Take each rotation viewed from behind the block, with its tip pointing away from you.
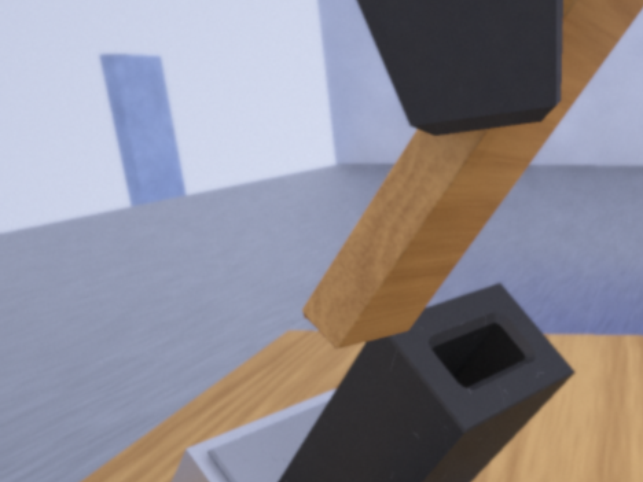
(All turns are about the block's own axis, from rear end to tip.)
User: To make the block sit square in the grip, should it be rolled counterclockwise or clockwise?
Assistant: counterclockwise
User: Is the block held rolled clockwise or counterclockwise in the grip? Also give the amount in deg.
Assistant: clockwise, 20.9°
